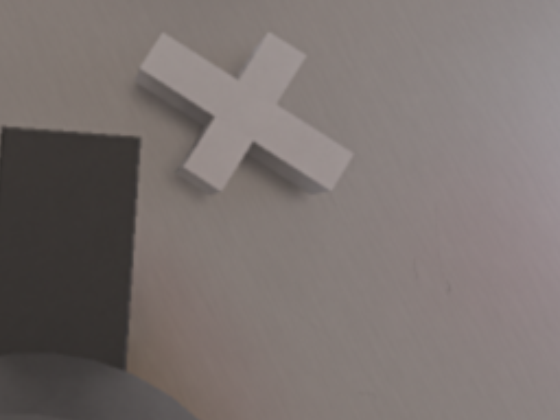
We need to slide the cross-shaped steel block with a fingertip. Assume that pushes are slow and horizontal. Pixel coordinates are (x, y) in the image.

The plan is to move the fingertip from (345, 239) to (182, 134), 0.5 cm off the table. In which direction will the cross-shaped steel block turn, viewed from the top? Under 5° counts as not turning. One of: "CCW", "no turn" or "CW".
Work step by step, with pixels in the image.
In the image, it goes mostly left.
The center of mass is at (238, 115). Projected to the push's height, it's at (235, 118).
The push's line passes below the center of mass.
Pushing left, below the center of mass, turns it clockwise.
Answer: CW
